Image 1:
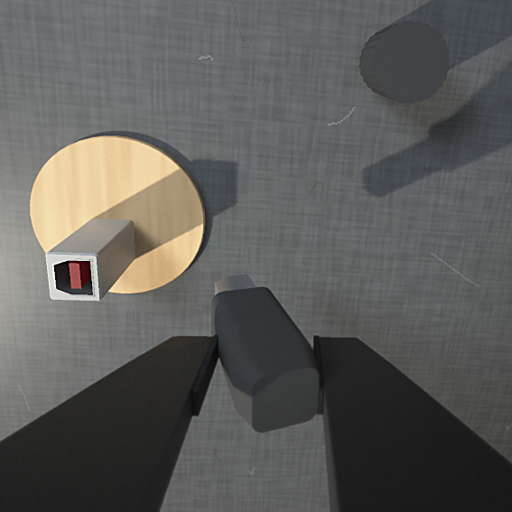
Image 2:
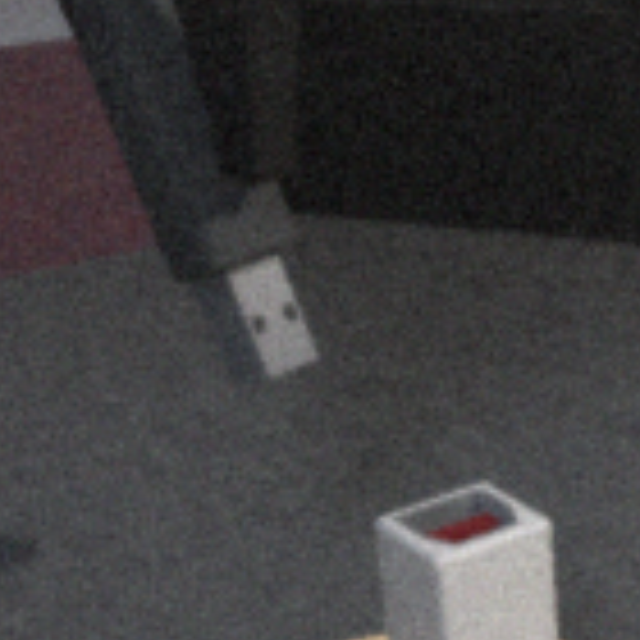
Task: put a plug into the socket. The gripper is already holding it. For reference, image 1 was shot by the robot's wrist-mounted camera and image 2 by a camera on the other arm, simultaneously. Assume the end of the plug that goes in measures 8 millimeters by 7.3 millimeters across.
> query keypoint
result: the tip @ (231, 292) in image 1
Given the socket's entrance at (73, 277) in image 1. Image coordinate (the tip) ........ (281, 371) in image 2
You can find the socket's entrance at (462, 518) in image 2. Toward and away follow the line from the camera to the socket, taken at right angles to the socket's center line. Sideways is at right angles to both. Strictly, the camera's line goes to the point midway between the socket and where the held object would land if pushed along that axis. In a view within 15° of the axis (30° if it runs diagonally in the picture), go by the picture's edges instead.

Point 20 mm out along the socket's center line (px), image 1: (21, 328)
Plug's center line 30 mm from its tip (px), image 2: (170, 94)
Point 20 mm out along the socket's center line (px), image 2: (444, 310)
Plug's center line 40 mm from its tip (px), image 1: (280, 388)
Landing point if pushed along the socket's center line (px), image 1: (233, 284)
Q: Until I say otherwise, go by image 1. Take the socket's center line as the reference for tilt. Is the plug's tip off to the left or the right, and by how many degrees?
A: The left, 11°
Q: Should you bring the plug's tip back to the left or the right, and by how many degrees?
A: The right, 11°
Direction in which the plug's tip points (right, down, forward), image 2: [0.31, 0.93, 0.20]
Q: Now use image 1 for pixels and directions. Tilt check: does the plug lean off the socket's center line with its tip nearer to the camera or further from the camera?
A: Further
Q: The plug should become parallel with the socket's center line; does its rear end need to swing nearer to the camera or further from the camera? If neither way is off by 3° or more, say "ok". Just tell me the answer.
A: Further
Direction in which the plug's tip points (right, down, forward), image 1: [-0.40, -0.16, 0.90]
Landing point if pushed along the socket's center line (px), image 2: (285, 403)
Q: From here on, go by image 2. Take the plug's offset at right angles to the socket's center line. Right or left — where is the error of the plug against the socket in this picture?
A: Left
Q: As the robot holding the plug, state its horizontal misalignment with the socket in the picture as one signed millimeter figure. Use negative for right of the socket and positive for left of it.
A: +15.4 mm
